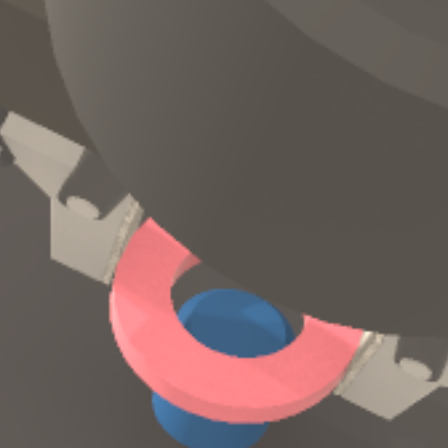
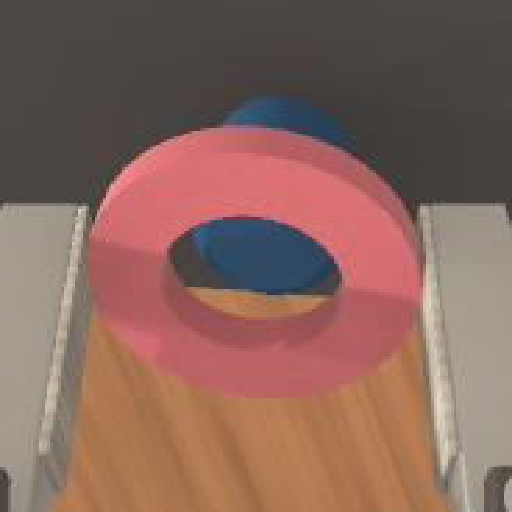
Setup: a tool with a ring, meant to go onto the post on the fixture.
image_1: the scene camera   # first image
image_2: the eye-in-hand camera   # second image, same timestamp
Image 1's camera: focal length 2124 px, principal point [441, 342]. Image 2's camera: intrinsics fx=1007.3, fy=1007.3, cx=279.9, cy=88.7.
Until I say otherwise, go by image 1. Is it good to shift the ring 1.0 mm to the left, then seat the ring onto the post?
Not yet. That move goes the wrong way. Tilt the ring's rear end 8 degrees further from the camera, pivoting on its leading end. Shift the ring 1.0 mm to the right. Then push it straight on.
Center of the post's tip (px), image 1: [238, 328]
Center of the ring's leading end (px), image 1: [235, 315]
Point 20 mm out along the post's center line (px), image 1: [268, 239]
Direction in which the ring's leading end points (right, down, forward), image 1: [-0.24, 0.51, 0.82]
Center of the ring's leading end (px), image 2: [256, 255]
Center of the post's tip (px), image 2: [267, 240]
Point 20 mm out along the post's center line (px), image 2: [245, 355]
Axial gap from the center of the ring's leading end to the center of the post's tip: 2.8 mm
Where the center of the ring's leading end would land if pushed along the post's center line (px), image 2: [259, 241]
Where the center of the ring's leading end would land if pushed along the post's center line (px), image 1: [231, 327]
